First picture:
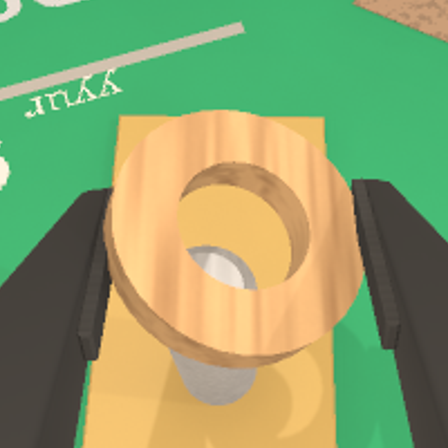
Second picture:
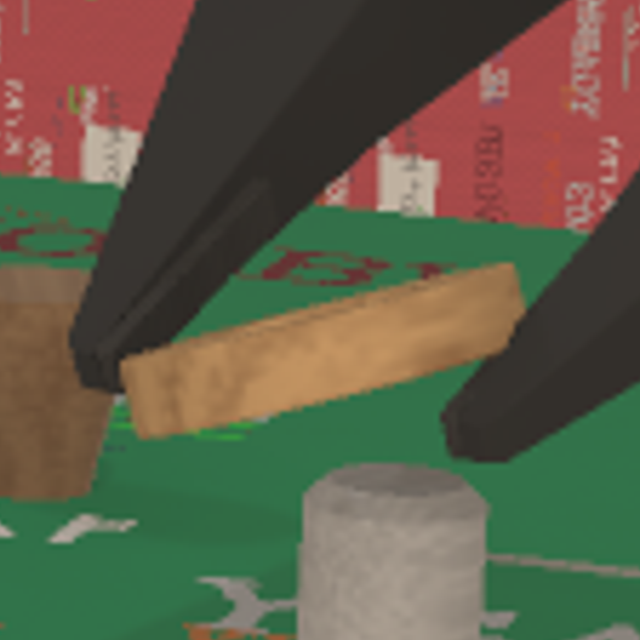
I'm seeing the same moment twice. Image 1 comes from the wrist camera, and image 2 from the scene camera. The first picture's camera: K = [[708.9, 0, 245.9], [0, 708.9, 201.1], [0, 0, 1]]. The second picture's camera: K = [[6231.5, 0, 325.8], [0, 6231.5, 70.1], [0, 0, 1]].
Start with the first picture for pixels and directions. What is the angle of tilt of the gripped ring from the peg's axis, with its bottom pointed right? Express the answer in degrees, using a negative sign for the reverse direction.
-19
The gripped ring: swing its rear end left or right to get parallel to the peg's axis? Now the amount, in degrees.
Left, 19°
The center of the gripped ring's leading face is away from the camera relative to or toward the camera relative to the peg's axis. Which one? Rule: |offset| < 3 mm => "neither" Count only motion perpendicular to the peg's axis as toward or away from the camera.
Away
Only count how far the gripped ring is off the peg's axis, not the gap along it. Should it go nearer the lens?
Yes
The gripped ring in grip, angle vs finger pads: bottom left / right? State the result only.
Left
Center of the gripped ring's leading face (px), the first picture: [229, 243]
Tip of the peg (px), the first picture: [203, 290]
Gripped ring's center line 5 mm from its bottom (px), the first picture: [240, 229]
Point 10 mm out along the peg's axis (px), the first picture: [198, 267]
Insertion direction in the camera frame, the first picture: [0.01, 0.44, 0.90]
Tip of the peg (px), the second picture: [396, 479]
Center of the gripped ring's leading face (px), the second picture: [335, 388]
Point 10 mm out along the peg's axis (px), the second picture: [402, 370]
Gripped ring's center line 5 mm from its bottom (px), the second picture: [321, 334]
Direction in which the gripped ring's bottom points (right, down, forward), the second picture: [0.24, 0.97, 0.00]
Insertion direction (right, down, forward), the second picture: [-0.05, 0.98, 0.17]
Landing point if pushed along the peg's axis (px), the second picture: [330, 479]
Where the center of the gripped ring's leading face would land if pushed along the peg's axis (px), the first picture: [231, 263]
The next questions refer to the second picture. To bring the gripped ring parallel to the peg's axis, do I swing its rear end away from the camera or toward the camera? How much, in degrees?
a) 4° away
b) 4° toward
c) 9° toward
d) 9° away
c
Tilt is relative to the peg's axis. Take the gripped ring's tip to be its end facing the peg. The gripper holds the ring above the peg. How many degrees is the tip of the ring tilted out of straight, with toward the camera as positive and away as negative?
+9°
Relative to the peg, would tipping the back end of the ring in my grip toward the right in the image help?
Yes
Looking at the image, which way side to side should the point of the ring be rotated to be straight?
Left
